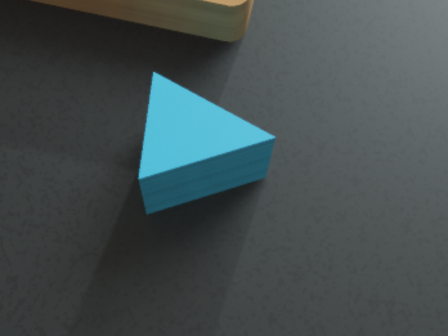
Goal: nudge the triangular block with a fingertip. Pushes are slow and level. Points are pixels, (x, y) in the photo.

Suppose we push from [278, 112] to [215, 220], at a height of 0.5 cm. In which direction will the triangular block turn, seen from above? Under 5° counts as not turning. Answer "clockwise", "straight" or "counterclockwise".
clockwise
